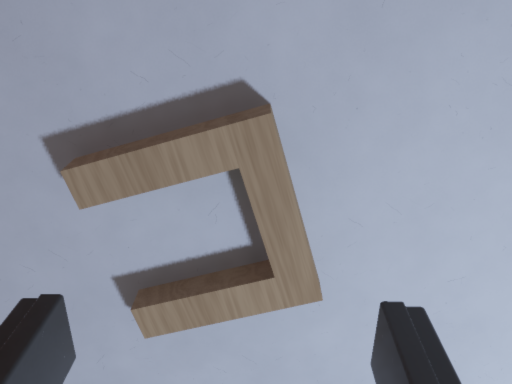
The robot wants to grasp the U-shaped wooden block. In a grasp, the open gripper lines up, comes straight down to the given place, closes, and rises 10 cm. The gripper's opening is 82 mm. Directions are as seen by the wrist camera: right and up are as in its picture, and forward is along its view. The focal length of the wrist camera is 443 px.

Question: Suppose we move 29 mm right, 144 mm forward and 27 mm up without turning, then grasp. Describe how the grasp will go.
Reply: It's held firmly, and lifts cleanly.
